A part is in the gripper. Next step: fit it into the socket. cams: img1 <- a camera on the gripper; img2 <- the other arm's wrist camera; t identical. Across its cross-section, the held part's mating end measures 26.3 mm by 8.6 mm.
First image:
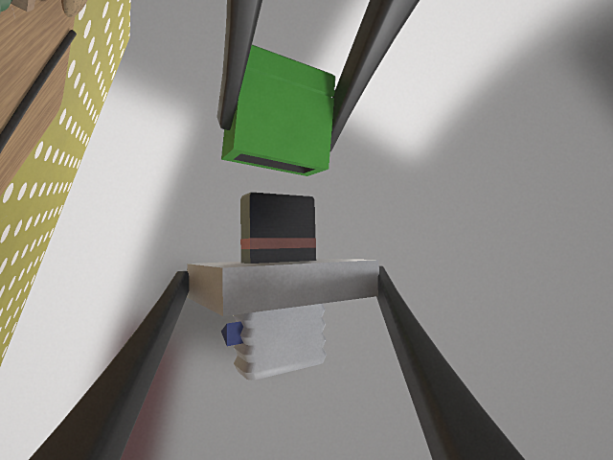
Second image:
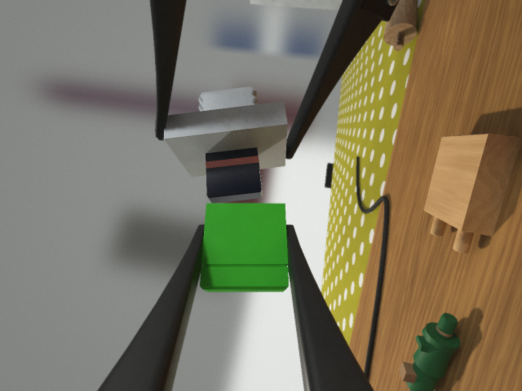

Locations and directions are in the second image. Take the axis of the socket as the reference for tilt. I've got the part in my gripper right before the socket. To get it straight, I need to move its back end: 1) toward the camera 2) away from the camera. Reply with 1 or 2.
2
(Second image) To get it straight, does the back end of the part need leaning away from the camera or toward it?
Away from the camera
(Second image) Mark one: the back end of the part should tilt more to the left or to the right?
right
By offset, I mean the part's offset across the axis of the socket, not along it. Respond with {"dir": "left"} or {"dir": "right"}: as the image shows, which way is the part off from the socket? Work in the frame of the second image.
{"dir": "left"}
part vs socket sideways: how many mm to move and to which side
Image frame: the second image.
5.2 mm, right
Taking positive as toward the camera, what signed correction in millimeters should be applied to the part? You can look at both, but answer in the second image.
+9.1 mm
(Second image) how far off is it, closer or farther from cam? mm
farther, 9.1 mm
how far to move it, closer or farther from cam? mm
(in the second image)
closer, 9.1 mm
